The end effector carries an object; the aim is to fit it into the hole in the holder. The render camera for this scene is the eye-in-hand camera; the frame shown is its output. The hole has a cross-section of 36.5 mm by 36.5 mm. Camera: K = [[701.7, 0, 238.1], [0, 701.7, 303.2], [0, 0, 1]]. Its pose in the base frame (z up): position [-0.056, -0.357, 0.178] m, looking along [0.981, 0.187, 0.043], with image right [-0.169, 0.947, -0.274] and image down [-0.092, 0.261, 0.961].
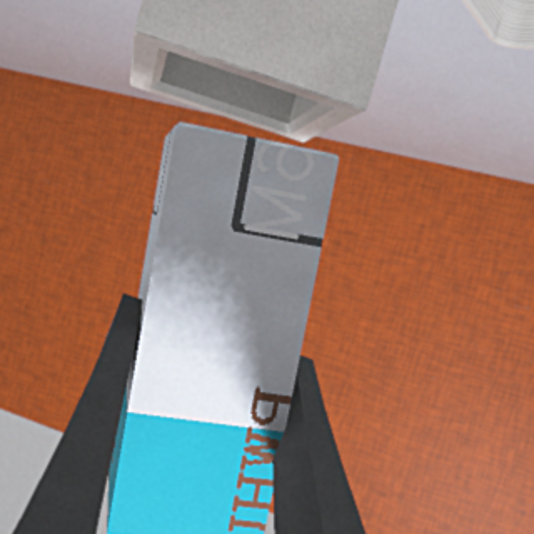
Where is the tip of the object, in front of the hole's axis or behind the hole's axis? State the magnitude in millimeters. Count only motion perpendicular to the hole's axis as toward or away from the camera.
In front, 13 mm
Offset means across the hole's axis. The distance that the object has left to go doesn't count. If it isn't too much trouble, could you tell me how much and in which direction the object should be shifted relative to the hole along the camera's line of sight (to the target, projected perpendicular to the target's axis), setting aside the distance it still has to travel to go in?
13 mm away from the camera
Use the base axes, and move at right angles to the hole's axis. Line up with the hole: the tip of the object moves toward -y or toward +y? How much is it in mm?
-y, 4 mm
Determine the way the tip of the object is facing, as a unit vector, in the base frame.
[-0.06, -0.11, -0.99]
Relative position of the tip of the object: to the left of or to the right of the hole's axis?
Right
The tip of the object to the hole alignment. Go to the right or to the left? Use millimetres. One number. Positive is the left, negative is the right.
6
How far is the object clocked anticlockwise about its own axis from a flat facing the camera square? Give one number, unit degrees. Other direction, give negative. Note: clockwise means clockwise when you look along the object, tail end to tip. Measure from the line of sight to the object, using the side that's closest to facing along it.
-9
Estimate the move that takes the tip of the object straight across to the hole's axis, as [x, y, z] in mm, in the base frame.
[13.7, -4.0, 0.0]
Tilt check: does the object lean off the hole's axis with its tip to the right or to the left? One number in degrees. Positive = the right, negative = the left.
-6
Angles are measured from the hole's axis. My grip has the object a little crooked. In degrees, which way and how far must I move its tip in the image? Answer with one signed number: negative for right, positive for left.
-6°
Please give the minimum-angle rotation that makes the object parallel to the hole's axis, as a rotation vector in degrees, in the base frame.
[6, -4, 0]
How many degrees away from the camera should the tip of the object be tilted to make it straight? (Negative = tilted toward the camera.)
4°
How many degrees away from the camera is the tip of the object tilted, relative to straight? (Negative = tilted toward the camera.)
-4°
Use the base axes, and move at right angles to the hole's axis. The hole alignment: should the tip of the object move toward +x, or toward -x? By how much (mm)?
+x, 14 mm
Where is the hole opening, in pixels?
[234, 96]
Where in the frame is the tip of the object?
[245, 143]
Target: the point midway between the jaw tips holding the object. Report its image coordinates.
[210, 345]
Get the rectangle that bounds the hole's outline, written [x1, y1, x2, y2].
[157, 53, 324, 130]
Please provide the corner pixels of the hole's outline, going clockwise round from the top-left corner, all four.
[167, 53], [324, 106], [286, 130], [157, 88]
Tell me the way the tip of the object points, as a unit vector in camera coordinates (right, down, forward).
[0.18, -0.98, -0.12]
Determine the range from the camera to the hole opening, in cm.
17.9 cm
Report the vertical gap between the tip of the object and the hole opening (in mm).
12 mm
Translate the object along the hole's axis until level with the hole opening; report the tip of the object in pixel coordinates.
[260, 90]
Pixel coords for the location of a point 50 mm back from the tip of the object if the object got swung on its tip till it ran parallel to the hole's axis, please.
[186, 354]
